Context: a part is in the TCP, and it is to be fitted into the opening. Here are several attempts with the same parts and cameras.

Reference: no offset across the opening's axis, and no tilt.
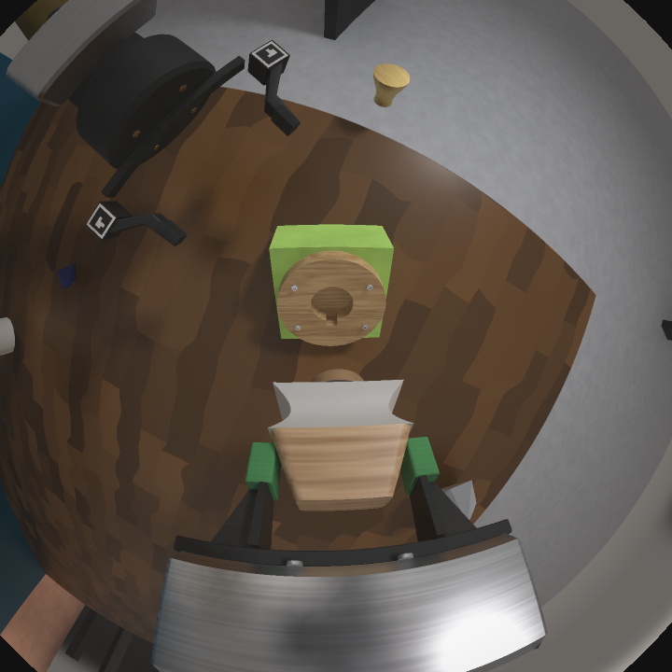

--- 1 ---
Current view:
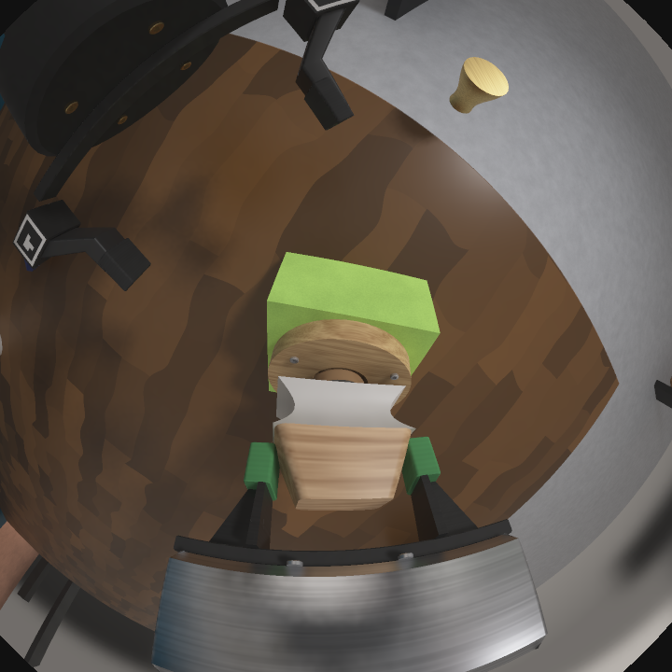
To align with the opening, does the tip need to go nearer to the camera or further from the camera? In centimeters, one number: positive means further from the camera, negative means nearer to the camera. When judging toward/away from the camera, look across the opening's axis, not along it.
0.12
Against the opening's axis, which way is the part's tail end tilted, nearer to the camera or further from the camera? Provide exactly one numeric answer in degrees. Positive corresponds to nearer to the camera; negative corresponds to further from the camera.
5
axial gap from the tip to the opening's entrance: 0.23 cm

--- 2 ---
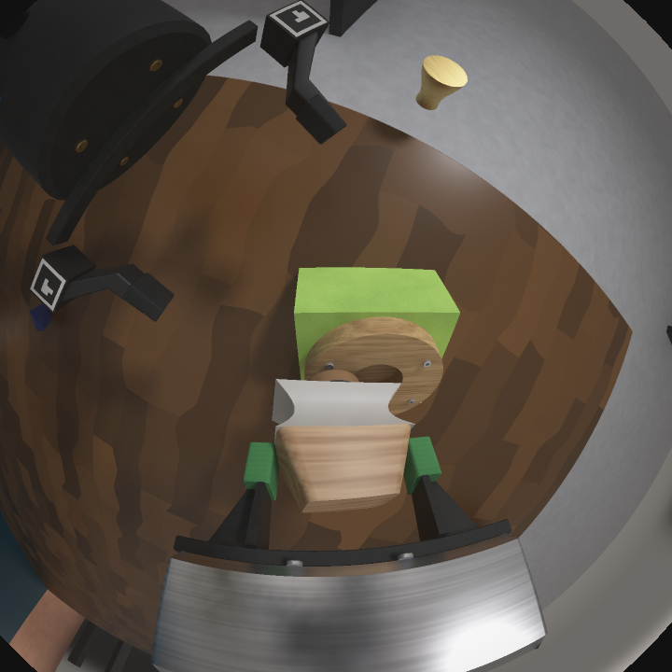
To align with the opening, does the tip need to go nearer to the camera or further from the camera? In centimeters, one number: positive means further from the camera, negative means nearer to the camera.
0.48
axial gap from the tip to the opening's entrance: 0.30 cm

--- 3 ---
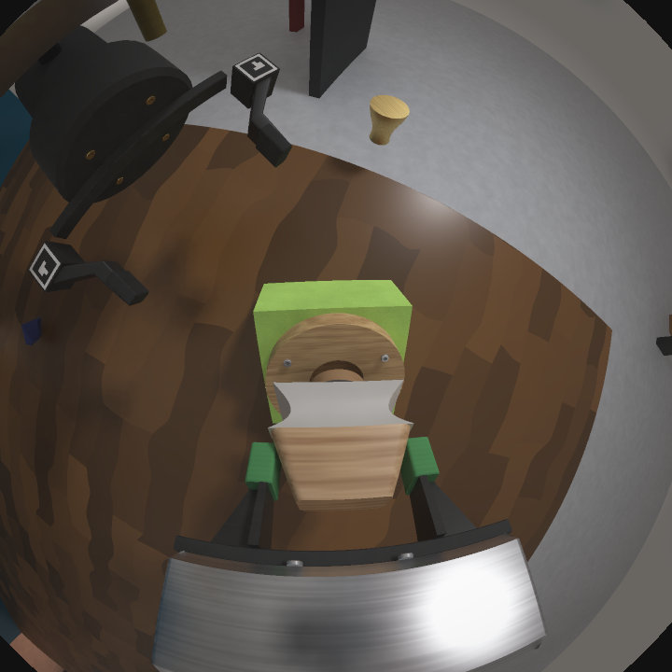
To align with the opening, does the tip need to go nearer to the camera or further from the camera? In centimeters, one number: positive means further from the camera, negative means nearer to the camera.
0.23
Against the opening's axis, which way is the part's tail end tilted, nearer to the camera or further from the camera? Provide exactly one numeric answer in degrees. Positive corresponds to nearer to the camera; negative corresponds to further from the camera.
-13
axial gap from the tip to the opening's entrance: 0.53 cm

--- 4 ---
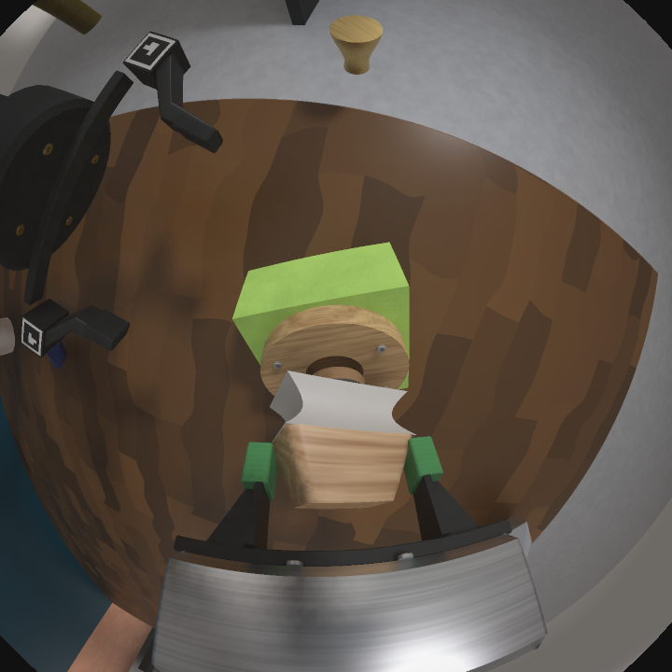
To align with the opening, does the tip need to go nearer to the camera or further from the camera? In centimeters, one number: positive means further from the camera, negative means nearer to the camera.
-0.23
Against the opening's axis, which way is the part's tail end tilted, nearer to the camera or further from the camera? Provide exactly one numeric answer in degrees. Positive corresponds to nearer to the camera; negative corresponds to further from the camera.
-3
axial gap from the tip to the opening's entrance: 0.30 cm

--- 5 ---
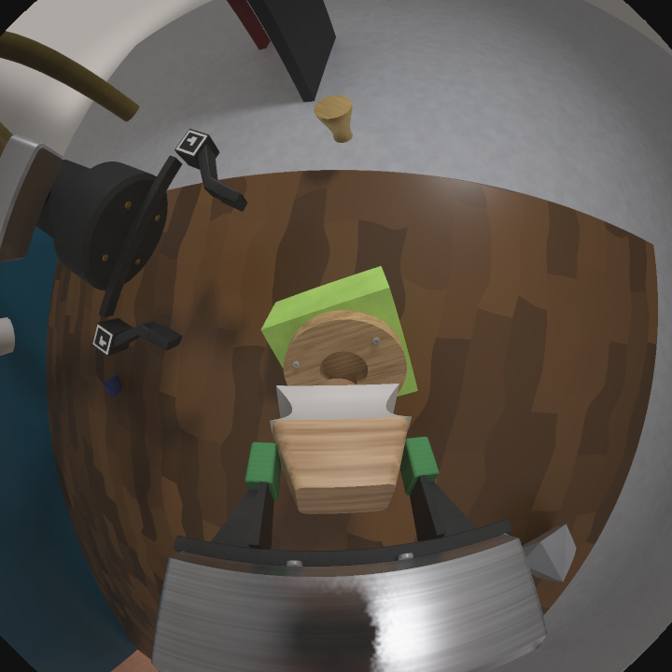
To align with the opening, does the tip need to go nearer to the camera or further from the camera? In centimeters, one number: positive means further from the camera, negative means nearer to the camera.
0.06
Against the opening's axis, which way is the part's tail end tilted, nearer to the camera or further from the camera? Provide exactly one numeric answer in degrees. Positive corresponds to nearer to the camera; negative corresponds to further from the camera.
2
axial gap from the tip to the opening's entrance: 2.40 cm

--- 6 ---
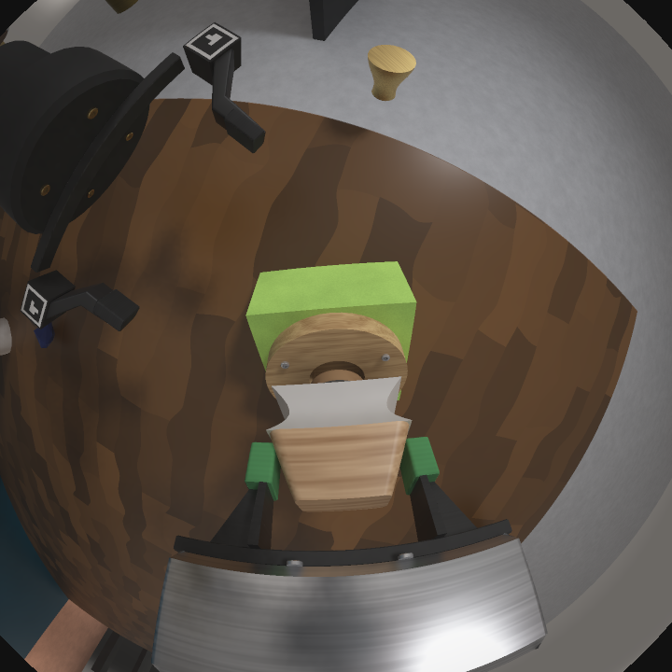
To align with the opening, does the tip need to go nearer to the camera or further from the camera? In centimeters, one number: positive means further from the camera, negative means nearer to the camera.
0.00
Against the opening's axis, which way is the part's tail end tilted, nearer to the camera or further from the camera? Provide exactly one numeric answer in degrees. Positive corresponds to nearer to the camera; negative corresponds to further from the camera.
0
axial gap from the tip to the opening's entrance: 0.47 cm
